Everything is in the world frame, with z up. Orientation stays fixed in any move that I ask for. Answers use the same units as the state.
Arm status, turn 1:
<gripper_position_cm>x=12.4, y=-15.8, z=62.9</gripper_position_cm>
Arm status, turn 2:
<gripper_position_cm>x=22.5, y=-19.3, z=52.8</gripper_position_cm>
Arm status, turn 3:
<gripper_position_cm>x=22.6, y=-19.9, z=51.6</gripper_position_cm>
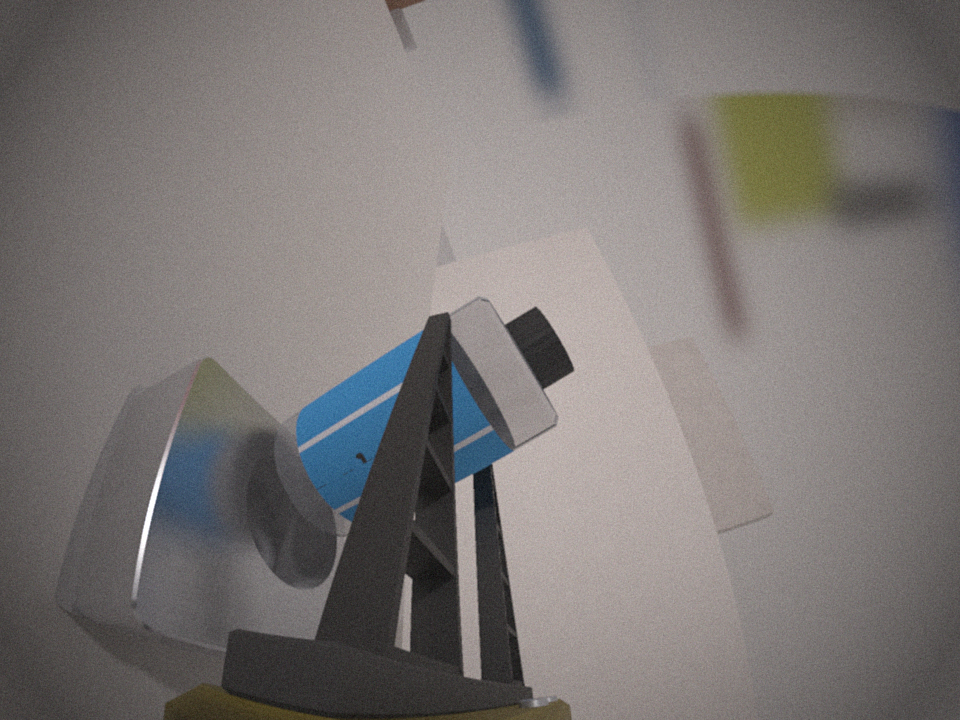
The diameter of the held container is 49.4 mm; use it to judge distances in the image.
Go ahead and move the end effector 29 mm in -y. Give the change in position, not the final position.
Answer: x=0.0, y=-2.9, z=0.0
